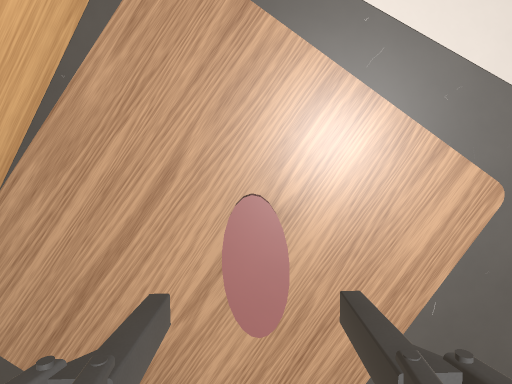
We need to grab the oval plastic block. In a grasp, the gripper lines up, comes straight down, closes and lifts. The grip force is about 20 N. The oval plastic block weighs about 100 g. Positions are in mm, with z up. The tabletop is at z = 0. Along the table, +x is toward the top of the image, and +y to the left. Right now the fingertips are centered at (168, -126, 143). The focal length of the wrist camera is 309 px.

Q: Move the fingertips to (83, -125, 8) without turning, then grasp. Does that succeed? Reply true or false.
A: false

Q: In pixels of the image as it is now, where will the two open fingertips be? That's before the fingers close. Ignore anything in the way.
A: (210, 333) and (295, 332)
